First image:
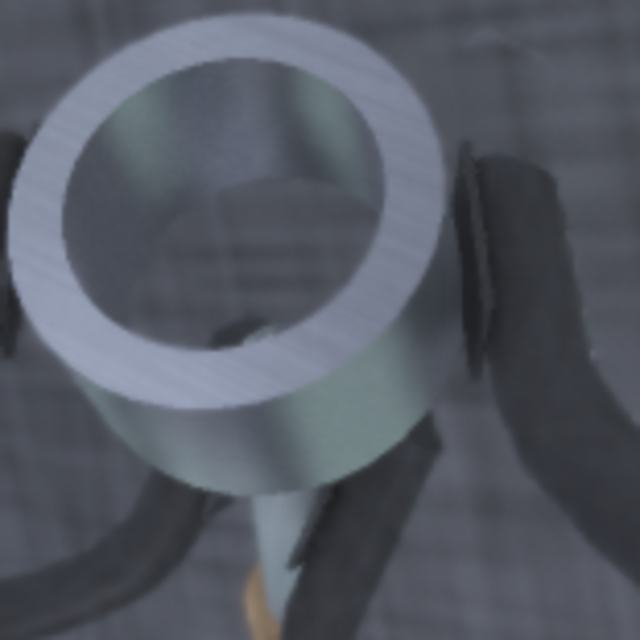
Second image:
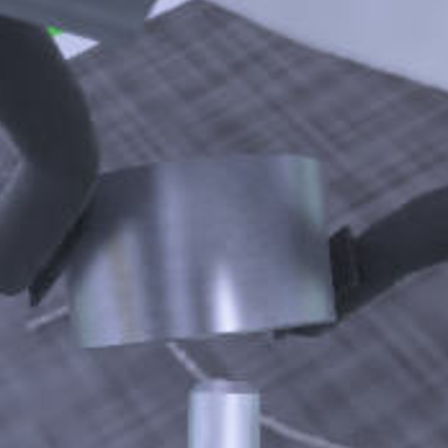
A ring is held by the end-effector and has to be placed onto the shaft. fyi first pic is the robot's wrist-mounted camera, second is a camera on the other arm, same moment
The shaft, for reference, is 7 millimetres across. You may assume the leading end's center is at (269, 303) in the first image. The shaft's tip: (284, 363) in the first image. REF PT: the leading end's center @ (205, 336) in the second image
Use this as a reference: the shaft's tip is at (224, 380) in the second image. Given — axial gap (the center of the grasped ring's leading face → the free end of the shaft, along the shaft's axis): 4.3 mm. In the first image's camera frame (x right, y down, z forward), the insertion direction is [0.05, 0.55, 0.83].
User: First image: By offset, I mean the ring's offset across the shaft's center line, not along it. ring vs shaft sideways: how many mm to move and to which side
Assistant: 0.7 mm, right
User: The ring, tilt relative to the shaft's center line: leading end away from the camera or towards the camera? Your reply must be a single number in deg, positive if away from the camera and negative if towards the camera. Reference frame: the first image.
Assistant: -1
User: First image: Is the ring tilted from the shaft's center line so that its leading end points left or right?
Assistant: Right
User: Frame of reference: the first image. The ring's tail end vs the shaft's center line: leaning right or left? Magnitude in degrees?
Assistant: 9° left
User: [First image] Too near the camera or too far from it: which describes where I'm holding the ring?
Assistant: Too far from it.
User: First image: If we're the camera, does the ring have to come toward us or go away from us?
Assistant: toward us
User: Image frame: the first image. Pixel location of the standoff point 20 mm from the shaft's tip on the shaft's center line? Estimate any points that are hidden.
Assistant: (274, 222)
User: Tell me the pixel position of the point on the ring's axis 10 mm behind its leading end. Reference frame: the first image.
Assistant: (237, 233)
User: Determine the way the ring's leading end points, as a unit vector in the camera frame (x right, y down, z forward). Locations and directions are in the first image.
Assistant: [0.20, 0.55, 0.81]
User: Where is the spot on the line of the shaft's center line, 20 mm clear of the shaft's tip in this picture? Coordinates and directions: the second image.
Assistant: (227, 170)
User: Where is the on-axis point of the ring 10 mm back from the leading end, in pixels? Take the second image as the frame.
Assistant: (193, 232)
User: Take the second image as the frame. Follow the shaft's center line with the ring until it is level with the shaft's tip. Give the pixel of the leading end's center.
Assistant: (205, 380)
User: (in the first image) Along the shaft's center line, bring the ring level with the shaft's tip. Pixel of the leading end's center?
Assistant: (271, 331)
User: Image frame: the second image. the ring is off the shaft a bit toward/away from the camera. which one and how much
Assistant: away, 1.6 mm
